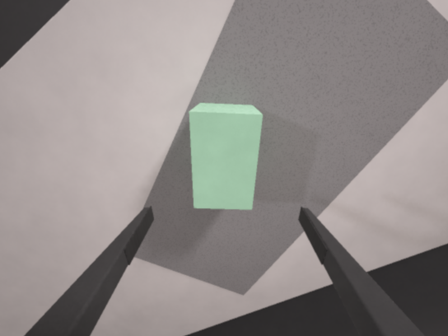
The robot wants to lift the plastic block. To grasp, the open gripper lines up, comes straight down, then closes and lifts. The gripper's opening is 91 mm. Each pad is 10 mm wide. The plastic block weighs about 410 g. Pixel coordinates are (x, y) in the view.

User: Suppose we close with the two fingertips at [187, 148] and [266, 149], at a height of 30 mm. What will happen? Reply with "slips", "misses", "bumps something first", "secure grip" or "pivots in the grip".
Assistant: secure grip
